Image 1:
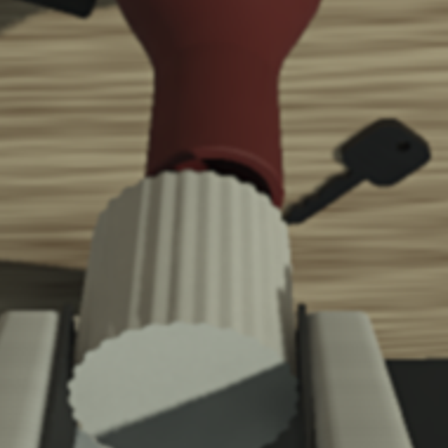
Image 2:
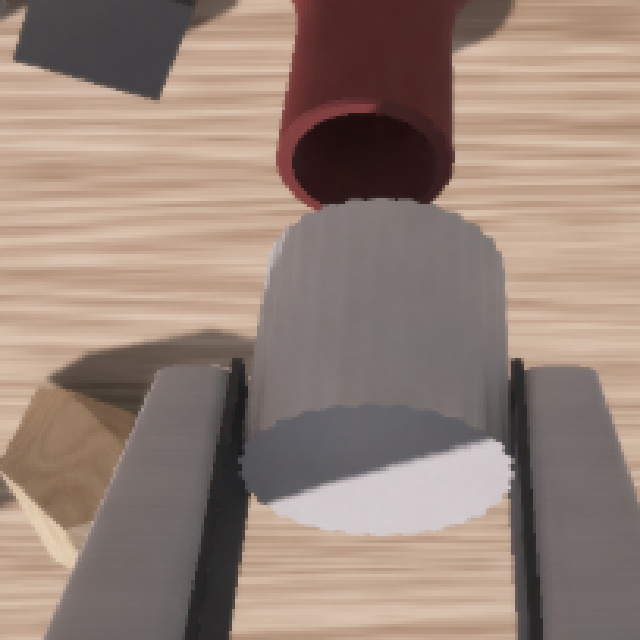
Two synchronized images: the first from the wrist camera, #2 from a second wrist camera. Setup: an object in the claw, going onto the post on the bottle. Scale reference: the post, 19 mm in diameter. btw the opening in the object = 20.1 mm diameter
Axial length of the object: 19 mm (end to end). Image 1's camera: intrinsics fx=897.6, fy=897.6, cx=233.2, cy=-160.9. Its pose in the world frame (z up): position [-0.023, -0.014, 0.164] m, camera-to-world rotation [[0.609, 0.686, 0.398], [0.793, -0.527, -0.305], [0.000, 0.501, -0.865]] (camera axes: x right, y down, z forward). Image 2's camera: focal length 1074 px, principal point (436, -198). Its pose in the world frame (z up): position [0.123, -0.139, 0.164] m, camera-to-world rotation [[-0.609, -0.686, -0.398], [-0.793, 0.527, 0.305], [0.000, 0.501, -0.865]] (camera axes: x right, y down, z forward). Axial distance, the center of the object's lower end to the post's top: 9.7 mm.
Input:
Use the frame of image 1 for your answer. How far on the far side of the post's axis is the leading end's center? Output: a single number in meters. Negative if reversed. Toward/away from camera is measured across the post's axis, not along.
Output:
-0.0041

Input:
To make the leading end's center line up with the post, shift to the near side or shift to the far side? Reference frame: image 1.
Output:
Far side

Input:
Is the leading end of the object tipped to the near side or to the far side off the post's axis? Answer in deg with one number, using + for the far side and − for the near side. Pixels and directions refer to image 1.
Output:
+4

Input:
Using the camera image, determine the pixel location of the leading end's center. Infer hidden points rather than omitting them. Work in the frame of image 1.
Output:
(190, 242)

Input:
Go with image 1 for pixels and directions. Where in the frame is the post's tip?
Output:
(213, 197)

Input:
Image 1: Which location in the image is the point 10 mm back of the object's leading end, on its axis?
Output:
(187, 318)

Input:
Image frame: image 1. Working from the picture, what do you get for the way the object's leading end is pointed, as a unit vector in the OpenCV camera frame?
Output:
[-0.01, -0.44, 0.90]

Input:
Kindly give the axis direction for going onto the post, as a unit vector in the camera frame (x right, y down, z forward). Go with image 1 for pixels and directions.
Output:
[0.00, -0.50, 0.87]

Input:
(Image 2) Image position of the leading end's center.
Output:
(386, 270)

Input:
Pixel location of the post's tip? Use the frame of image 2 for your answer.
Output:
(364, 165)

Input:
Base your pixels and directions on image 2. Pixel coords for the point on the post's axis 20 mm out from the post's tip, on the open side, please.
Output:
(352, 341)

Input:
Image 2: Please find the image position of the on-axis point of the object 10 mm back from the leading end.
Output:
(381, 370)

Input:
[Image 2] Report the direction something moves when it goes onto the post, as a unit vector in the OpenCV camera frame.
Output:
[0.00, -0.50, 0.87]

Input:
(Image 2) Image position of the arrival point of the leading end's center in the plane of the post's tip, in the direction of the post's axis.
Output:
(389, 192)

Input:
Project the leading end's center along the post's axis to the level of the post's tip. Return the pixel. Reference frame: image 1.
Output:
(193, 176)

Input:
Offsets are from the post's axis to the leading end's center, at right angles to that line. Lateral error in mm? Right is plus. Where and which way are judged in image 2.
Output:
2.8 mm

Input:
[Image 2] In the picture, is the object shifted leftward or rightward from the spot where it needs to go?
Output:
It's shifted rightward.
